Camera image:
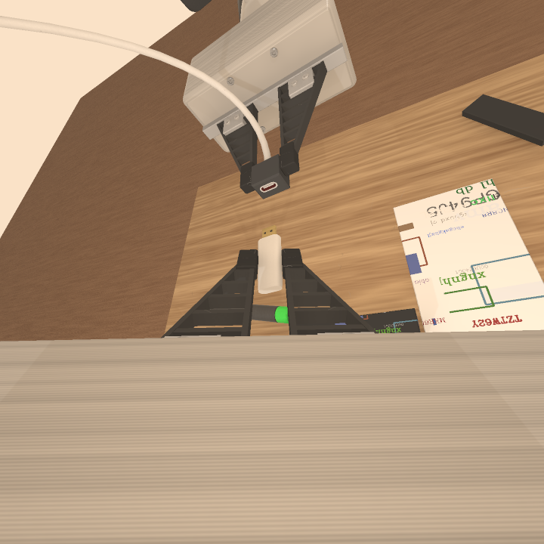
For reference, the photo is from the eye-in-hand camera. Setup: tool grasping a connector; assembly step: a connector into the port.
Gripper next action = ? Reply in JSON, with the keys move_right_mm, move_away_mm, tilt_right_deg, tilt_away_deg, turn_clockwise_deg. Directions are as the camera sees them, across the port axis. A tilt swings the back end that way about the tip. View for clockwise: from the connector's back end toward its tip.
{"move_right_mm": 0.0, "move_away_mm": 0.0, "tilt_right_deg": 0, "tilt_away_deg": 0, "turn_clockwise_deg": 0}
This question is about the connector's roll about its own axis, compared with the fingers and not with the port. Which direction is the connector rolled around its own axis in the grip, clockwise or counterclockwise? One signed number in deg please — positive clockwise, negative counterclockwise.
-29
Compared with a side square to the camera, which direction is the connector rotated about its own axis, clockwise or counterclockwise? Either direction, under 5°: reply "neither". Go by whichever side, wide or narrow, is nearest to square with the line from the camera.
counterclockwise
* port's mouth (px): (268, 187)
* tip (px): (269, 228)
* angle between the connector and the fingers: 31°
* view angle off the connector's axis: 53°
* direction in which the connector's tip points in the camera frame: [-0.02, -0.88, 0.48]
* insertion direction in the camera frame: [-0.02, -0.88, 0.48]
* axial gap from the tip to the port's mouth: 29 mm
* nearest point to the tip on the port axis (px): (269, 228)
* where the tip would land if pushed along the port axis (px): (268, 187)
